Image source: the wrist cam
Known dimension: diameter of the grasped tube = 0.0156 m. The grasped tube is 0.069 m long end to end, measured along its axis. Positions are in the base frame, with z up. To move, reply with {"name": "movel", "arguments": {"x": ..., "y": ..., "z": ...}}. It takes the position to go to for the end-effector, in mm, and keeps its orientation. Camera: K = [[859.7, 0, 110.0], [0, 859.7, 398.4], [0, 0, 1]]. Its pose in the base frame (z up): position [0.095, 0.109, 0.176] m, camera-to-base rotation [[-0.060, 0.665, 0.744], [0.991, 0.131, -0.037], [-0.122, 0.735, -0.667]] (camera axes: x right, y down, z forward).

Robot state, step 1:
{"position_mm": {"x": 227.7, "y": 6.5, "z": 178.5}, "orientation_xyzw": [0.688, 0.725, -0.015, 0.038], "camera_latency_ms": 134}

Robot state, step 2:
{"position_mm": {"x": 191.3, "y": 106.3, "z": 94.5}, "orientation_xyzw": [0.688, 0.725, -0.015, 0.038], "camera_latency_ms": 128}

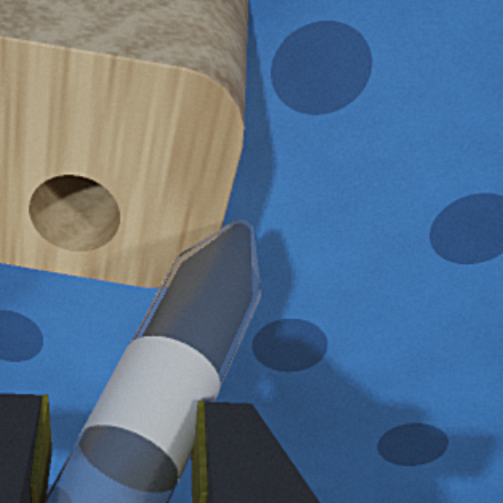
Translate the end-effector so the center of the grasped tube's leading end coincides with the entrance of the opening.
{"name": "movel", "arguments": {"x": 194.9, "y": 76.2, "z": 91.8}}
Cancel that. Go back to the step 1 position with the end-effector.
{"name": "movel", "arguments": {"x": 227.7, "y": 6.5, "z": 178.5}}
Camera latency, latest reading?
128 ms
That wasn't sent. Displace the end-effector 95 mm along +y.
{"name": "movel", "arguments": {"x": 191.3, "y": 201.3, "z": 94.5}}
